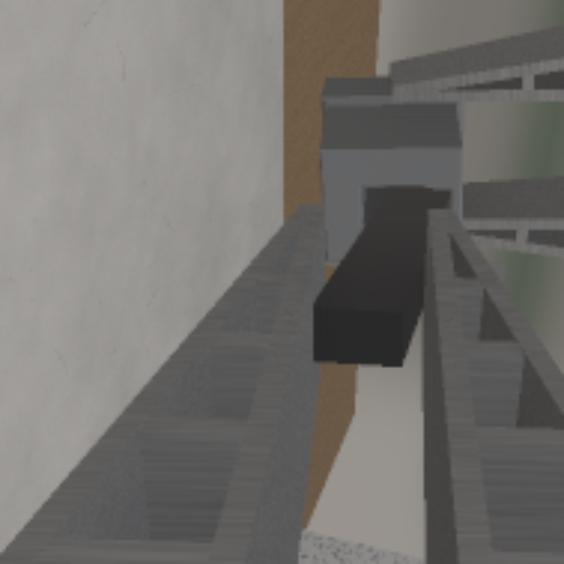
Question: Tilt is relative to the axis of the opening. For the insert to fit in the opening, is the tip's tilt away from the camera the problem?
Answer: Yes
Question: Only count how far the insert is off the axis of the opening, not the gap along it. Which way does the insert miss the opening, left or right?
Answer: right
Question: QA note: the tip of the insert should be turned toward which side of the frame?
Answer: Left
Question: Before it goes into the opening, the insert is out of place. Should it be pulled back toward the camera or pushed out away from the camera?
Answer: Pushed out
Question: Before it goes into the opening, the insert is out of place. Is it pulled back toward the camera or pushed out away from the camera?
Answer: Pulled back
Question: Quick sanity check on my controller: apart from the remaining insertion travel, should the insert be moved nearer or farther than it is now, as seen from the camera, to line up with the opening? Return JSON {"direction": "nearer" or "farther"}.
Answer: {"direction": "farther"}
